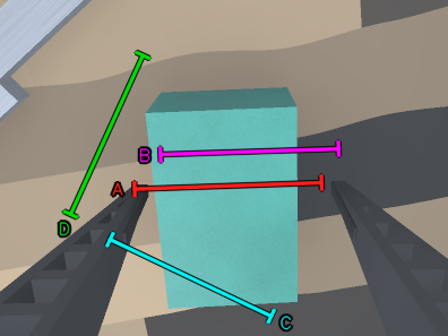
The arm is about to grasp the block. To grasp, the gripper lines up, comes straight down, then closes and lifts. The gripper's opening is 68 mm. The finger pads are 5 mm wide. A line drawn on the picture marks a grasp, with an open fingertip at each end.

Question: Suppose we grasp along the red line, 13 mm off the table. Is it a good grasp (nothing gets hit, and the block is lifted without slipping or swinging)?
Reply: Yes
